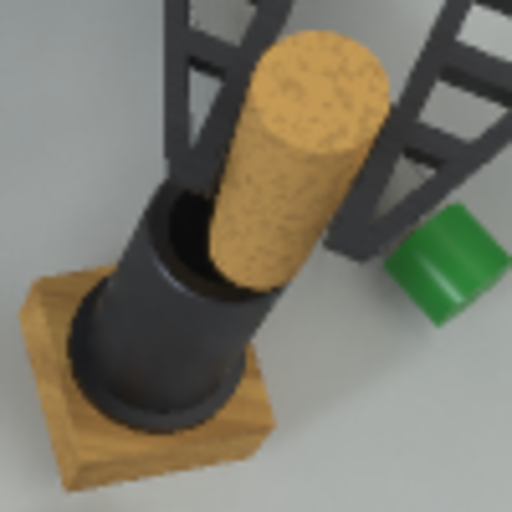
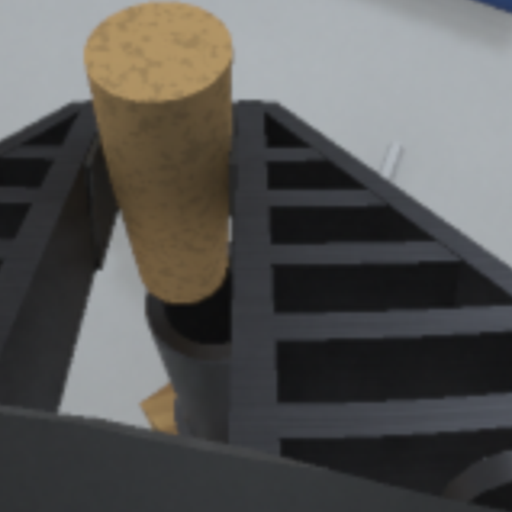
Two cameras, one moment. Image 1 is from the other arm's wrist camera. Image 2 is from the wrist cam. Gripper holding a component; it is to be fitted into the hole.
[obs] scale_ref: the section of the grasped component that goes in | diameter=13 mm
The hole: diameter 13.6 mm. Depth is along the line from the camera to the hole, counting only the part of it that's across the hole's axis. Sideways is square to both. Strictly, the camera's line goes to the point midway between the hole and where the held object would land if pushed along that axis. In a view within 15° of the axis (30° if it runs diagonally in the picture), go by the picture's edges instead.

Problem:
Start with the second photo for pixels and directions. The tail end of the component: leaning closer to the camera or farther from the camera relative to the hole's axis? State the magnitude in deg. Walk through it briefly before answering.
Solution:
If it were straight, the component would be seen about 34° from end-on
It's seen about 33° from end-on
Its tail end leans 34 - 33 = 1° closer to the camera, so its lower end points farther from the camera
=> 1° closer
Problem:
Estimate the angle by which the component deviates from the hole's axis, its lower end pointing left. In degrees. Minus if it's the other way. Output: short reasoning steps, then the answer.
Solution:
Lower end at x=182, y=264
30 mm back along its center line: x=162, y=97
If it were straight, that would be at x=139, y=98
The difference has a component of 23.1 px right
At about 10.25 px/mm, that's 23.1 / 10.25 = 2.3 mm
Its tail end leans asin(2.3 / 30) = 4° that way, so its lower end points left
=> 4
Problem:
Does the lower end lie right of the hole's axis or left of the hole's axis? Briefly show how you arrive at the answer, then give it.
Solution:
Lower end at x=182, y=264, hole at x=215, y=298
Gap along the axis ≈ 4.8 mm
Pushed straight in, it lands at x=187, y=284
Its miss has a component of 23.5 px left
Scale that way ≈ 7.71 px/mm
Offset = 23.5 / 7.71 = 3.0 mm
=> left
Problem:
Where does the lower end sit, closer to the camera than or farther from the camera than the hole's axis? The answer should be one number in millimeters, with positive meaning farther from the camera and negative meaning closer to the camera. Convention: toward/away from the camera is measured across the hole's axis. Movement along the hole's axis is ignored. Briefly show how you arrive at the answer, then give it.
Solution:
The second photo: lower end at x=182, y=264, hole at x=215, y=298
The first photo: lower end at x=258, y=243, hole at x=226, y=229
Let g be the gap along the axis, d the offset away from the second photo's camera, and s the offset to the right in the second photo
s ≈ -3.1 mm
In the second photo it looks 5.0 mm out along the axis: 0.51 g + 0.86 d + 0.02 s = 5.0
In the first photo it looks 0.4 mm out along the axis: 0.45 g - 0.85 d - 0.28 s = 0.4
Solving: g = 4.8 mm, d = 3.1 mm
=> 3.1
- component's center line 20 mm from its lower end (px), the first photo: x=291, y=164
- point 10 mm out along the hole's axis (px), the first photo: x=247, y=194
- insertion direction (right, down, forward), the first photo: [-0.01, 0.30, 0.96]
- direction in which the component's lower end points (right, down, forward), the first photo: [0.05, 0.33, 0.94]
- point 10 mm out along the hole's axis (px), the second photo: x=205, y=256
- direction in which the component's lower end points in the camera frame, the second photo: [0.00, 0.72, 0.70]
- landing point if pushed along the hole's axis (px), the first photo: x=248, y=259
